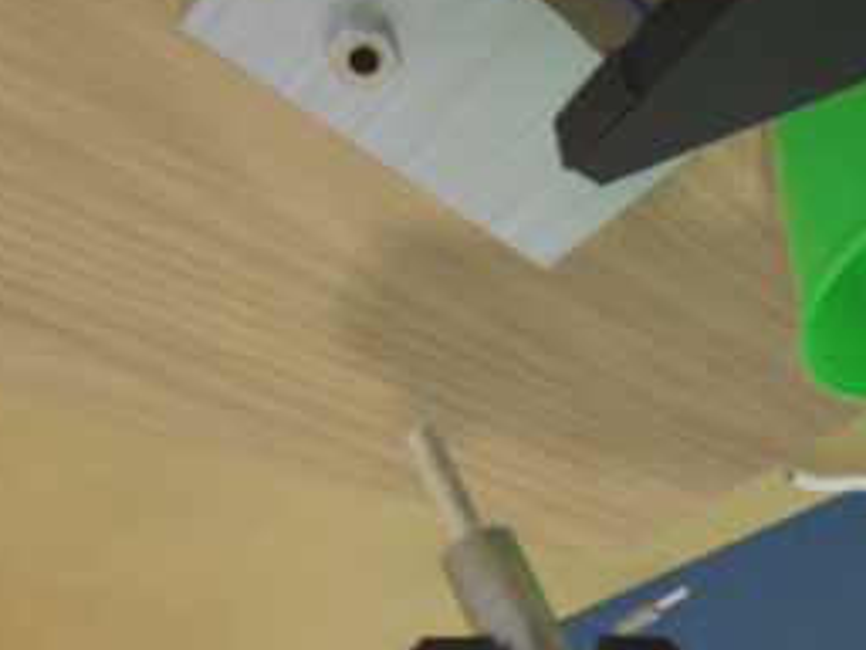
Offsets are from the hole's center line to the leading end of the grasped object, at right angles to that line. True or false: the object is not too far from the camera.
False

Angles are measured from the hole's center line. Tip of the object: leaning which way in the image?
Left

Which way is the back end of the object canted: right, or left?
It's canted right.

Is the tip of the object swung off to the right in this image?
No.
